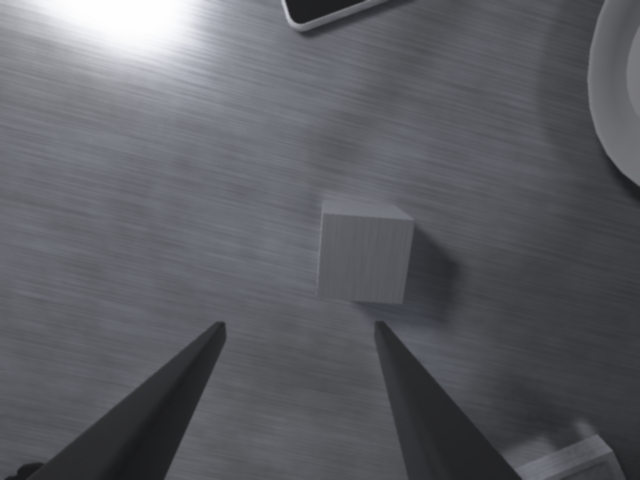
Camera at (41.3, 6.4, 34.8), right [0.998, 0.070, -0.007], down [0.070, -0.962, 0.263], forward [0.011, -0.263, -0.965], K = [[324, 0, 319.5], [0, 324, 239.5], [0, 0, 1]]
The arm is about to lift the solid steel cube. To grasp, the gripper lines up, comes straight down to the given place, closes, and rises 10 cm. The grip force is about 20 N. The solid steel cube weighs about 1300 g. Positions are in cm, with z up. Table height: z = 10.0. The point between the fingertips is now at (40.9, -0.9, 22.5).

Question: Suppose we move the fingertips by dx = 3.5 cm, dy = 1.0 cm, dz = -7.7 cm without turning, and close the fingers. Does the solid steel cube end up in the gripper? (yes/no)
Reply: yes

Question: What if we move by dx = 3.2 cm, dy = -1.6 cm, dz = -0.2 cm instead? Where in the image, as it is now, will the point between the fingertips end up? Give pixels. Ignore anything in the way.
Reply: (370, 364)

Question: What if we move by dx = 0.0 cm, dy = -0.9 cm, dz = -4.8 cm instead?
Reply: (304, 299)

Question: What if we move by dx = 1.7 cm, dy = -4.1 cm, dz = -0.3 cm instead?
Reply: (332, 407)

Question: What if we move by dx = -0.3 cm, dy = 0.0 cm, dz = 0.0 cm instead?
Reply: (293, 329)

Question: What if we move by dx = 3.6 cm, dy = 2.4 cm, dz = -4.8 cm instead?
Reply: (373, 248)

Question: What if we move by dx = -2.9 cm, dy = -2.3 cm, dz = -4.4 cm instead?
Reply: (251, 321)

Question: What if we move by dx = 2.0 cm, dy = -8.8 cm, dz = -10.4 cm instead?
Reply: (327, 360)

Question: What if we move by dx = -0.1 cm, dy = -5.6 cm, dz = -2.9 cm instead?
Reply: (295, 392)
